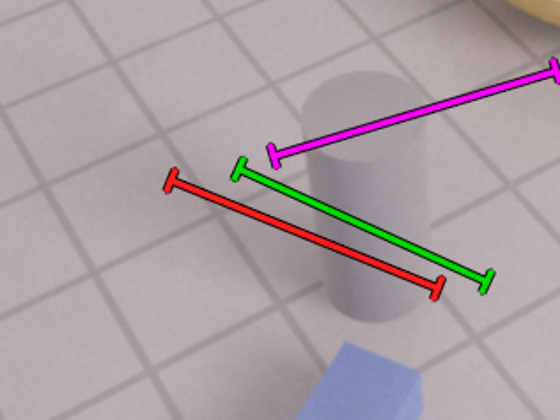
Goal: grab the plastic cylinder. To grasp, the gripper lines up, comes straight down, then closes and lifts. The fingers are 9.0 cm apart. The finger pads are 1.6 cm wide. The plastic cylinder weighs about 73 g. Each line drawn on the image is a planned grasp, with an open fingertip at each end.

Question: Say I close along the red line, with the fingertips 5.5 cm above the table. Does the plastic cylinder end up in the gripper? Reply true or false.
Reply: false
